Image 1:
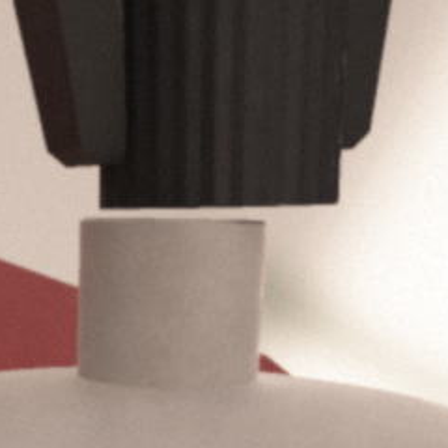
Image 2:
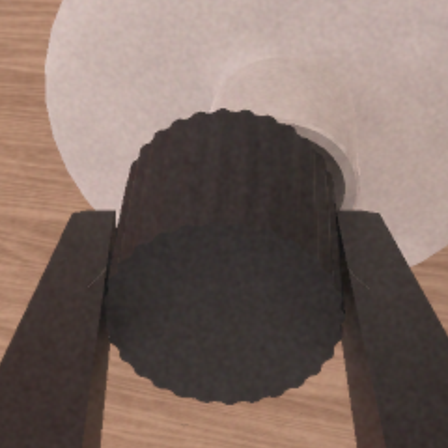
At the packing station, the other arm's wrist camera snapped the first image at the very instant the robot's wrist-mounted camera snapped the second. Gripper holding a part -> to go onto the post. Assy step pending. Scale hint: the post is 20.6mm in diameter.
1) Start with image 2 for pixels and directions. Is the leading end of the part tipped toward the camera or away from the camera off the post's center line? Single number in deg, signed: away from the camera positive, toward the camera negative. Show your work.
If it were straight, the part would be seen about 35° from end-on
It's seen about 35° from end-on
Its rear end leans 35 - 35 = 0°
So: 0

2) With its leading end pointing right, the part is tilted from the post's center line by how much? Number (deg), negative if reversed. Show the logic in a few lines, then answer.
Leading end at (229, 198)
20 mm back along its center line: (223, 300)
If it were straight, that would be at (217, 299)
The difference has a component of 6.2 px right
At about 8.9 px/mm, that's 6.2 / 8.9 = 0.7 mm
Its rear end leans asin(0.7 / 20) = 2° that way, so its leading end points left
So: -2

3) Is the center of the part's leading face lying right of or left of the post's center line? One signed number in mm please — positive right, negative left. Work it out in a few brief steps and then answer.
Leading end at (229, 198), post at (278, 189)
Gap along the axis ≈ 1.4 mm
Pushed straight on, it lands at (229, 192)
Its miss has a component of 48.2 px left
Scale that way ≈ 7.79 px/mm
Offset = 48.2 / 7.79 = 6.2 mm
So: -6.2

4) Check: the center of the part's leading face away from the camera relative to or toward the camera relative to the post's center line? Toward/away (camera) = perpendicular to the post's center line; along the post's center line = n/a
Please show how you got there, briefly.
Image 2: leading end at (229, 198), post at (278, 189)
Image 1: leading end at (217, 207), post at (172, 219)
Let g be the gap along the axis, d the offset away from image 2's camera, and s the offset to the right in image 2
s ≈ -6.2 mm
In image 2 it looks 1.5 mm out along the axis: 0.56 g + 0.83 d + 0.03 s = 1.5
In image 1 it looks 1.4 mm out along the axis: 1.0 g - 0.01 d = 1.4
Solving: g = 1.4 mm, d = 1.1 mm
So: Away
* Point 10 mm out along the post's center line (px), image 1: (176, 122)
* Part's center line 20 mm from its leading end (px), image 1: (220, 14)
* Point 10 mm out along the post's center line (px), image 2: (276, 236)
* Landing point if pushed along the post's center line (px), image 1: (216, 220)

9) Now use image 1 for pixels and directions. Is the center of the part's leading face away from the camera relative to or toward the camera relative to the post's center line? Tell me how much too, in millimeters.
Away, 4.0 mm

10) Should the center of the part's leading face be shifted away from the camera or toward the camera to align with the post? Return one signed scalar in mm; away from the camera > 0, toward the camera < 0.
-4.0
